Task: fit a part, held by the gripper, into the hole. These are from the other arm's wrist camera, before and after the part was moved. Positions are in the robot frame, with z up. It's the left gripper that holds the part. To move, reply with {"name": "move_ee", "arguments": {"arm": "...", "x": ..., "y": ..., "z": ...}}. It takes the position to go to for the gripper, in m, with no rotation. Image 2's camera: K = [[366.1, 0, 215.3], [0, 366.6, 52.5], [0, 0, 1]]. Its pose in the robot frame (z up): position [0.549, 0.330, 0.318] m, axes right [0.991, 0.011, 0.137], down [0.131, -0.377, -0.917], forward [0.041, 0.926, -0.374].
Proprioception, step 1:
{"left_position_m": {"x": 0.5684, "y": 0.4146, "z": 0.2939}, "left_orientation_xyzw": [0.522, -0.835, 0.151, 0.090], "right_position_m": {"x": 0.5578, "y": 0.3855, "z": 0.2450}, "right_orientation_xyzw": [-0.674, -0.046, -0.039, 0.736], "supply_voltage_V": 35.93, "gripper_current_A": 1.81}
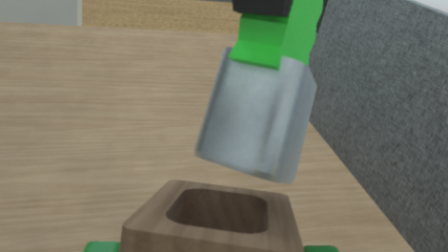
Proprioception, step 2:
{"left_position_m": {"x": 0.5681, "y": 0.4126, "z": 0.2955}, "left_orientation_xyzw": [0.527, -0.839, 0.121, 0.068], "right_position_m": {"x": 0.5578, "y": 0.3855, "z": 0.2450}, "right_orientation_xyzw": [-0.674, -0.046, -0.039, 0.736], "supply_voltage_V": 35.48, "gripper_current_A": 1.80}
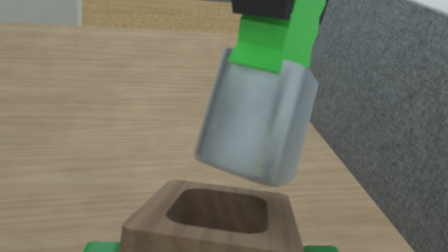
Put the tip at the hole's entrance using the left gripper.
{"name": "move_ee", "arguments": {"arm": "left", "x": 0.5636, "y": 0.4072, "z": 0.2900}}
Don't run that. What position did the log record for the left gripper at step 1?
{"x": 0.5684, "y": 0.4146, "z": 0.2939}
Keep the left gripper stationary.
{"name": "move_ee", "arguments": {"arm": "left", "x": 0.5681, "y": 0.4126, "z": 0.2955}}
